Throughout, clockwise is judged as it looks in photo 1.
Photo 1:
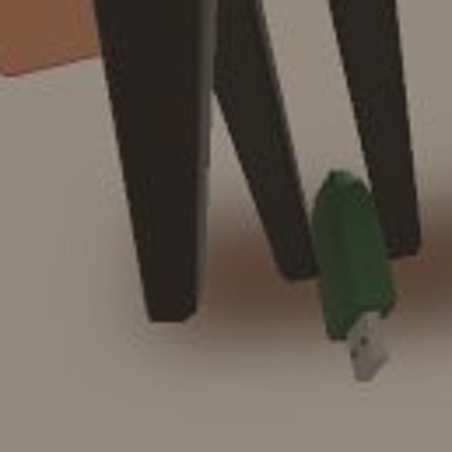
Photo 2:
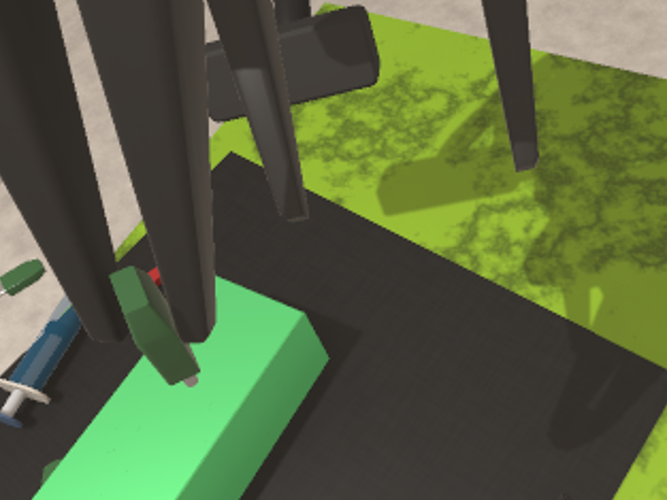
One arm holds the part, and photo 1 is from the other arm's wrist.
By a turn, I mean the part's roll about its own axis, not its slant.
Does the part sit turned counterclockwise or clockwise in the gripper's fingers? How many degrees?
30° clockwise
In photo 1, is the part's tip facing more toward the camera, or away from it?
Toward
